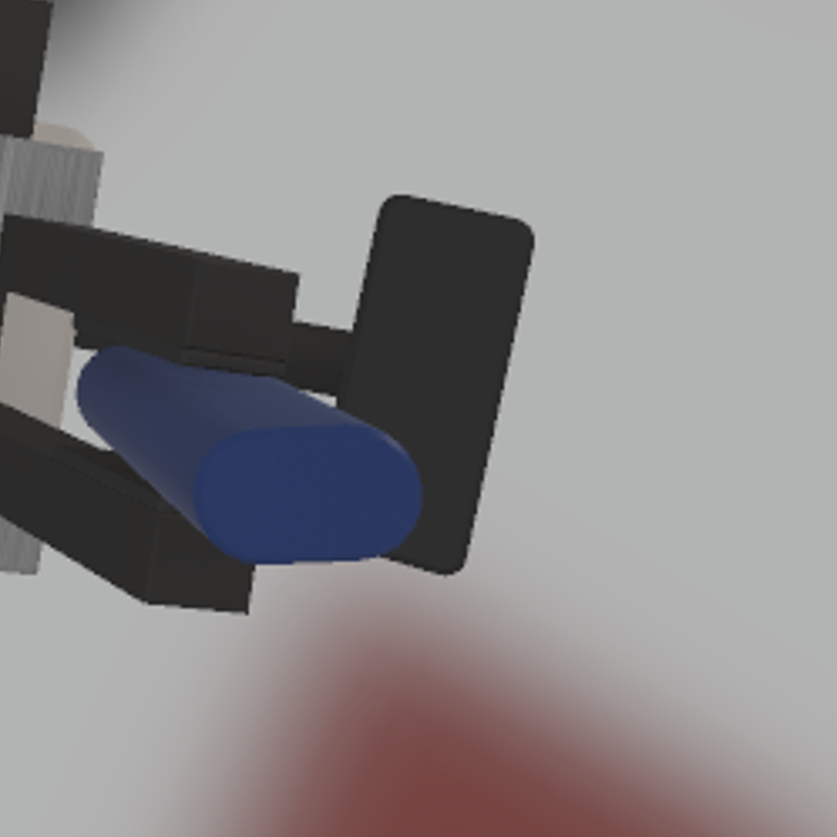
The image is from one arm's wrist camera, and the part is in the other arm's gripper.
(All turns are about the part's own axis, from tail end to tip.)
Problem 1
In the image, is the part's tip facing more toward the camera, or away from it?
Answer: Toward

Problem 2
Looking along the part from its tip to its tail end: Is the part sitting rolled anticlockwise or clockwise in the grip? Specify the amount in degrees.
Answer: 13° anticlockwise
